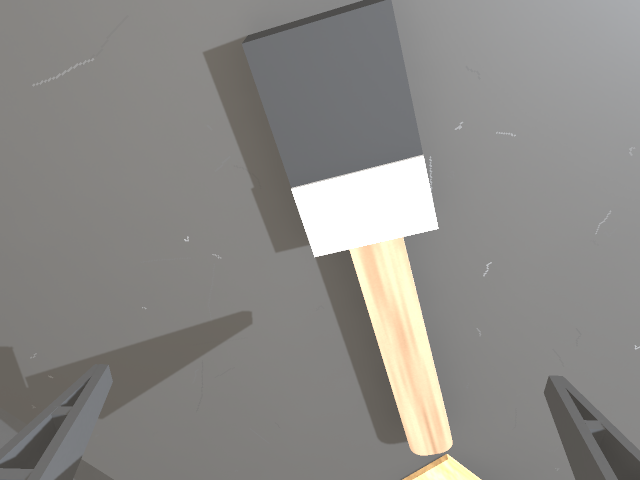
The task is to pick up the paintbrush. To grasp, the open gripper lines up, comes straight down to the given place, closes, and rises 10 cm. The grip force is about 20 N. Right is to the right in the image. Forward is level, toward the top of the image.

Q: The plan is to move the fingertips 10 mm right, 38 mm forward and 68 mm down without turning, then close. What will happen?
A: It's held firmly, and lifts cleanly.

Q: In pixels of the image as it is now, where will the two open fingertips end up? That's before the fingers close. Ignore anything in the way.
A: (196, 123) and (532, 129)

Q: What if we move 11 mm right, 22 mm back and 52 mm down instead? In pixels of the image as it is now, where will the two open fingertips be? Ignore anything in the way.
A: (210, 311) and (515, 319)

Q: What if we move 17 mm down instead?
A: (135, 325) and (526, 335)
